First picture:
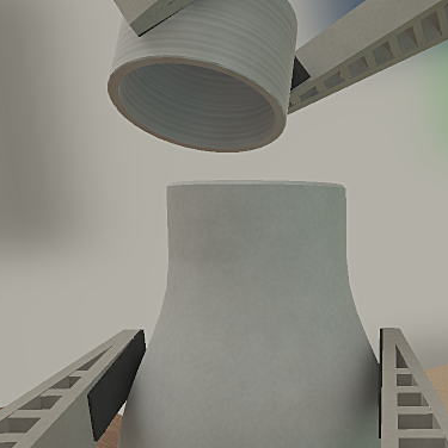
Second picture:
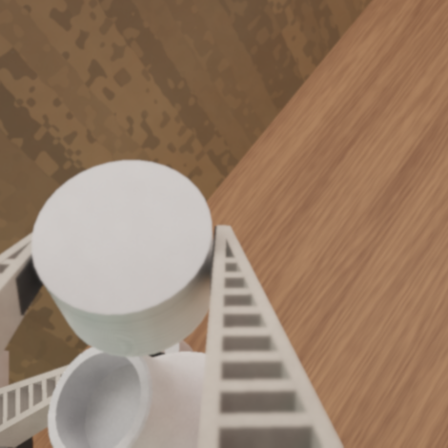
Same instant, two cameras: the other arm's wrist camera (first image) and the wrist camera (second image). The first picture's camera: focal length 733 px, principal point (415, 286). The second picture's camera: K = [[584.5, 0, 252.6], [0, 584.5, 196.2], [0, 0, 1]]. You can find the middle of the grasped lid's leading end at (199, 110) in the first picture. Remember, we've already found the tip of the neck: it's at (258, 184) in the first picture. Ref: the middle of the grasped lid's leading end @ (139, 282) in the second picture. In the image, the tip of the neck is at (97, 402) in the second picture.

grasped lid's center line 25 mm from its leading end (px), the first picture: (214, 17)
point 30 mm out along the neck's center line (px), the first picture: (255, 20)
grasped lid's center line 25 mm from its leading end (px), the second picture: (123, 231)
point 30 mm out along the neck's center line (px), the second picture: (17, 374)
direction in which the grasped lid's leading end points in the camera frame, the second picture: [-0.02, 0.56, 0.83]
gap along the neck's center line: 18 mm
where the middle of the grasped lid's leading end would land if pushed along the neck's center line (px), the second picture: (174, 306)
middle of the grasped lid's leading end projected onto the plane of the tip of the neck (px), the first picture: (201, 190)
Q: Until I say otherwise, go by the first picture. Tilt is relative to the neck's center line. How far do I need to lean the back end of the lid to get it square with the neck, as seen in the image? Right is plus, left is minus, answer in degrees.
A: -9°
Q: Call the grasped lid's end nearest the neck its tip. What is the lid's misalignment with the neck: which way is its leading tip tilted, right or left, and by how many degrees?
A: Left, 9 degrees
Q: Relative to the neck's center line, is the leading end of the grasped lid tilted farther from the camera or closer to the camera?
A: closer
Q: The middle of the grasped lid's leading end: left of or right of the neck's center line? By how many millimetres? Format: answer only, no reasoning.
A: left, 11 mm
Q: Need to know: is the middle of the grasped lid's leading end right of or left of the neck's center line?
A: left
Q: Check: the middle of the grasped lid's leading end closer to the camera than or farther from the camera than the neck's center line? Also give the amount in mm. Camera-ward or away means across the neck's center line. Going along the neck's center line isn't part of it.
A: farther, 30 mm
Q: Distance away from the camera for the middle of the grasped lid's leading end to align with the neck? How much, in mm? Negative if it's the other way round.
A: -30
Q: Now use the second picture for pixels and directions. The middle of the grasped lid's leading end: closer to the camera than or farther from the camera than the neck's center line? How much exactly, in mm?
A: closer, 8 mm
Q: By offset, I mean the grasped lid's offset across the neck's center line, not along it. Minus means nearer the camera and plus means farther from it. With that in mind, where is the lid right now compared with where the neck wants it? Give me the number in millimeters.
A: -8 mm
